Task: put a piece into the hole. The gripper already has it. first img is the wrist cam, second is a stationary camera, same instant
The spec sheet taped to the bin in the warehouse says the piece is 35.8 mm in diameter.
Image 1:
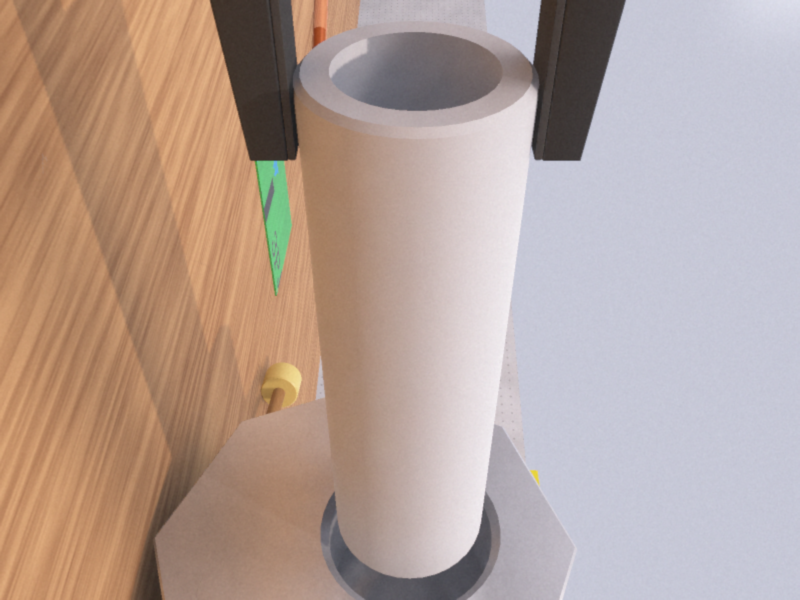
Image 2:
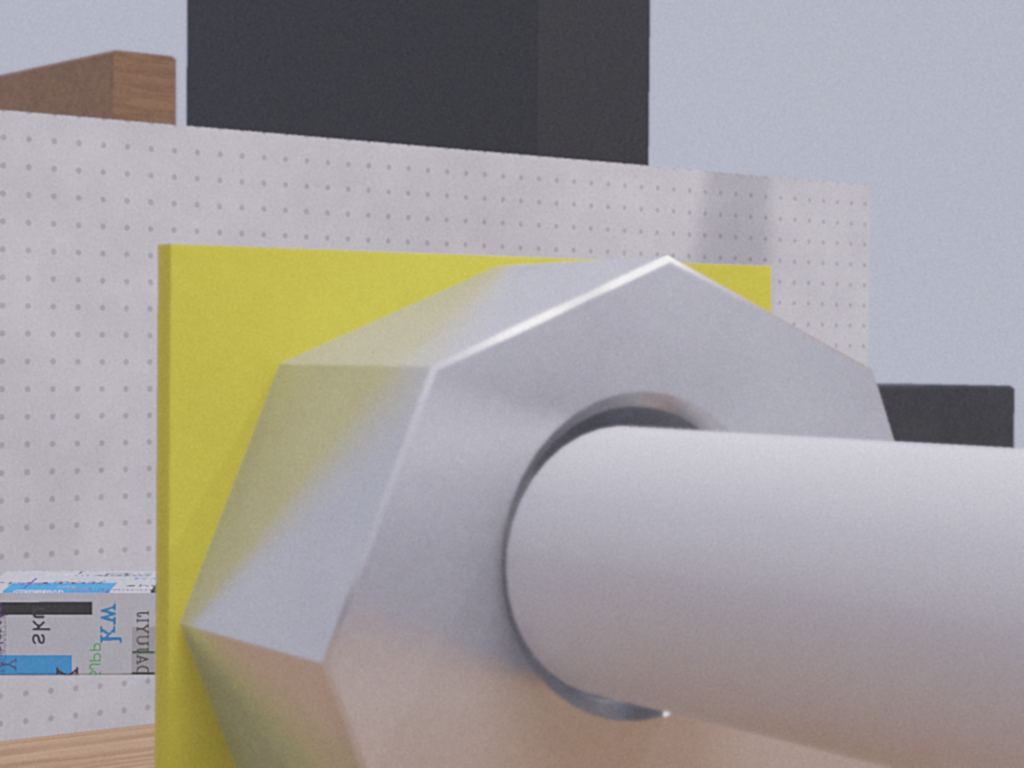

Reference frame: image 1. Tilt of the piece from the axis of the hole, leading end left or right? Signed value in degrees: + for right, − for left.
0
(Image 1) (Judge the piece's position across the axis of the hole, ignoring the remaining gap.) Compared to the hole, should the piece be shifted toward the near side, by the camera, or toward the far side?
Toward the near side, 4.3 mm.
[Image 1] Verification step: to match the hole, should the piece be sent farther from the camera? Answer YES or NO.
NO
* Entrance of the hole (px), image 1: [410, 528]
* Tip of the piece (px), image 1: [409, 510]
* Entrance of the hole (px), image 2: [642, 556]
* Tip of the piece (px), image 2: [621, 561]
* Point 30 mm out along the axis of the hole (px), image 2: [783, 576]
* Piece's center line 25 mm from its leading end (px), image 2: [736, 578]
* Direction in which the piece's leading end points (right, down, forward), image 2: [-0.52, -0.01, 0.85]
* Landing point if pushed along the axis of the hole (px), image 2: [615, 560]
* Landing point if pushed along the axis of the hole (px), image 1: [409, 513]
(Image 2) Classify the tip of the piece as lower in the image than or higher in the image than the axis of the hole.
Lower
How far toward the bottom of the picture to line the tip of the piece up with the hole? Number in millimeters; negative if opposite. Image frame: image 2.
-1.0
